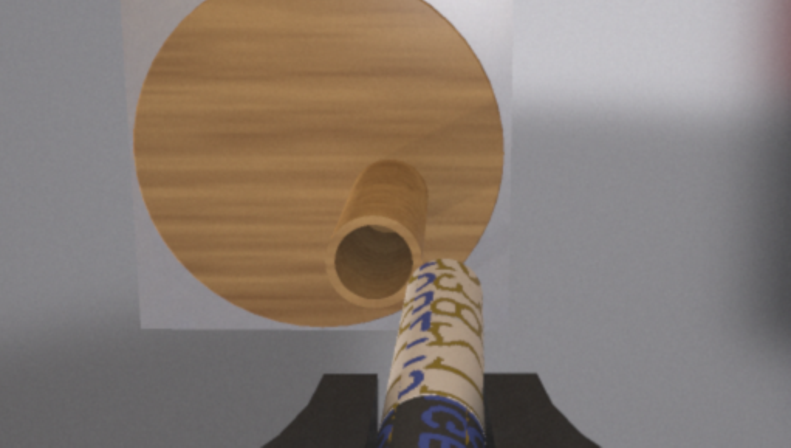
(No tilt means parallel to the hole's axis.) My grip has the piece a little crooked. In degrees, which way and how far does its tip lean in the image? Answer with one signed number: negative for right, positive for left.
-1.6°
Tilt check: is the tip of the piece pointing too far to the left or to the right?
right
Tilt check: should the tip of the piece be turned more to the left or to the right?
left
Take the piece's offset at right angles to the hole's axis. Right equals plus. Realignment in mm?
-11 mm
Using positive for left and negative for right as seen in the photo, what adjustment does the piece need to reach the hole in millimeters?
+11 mm
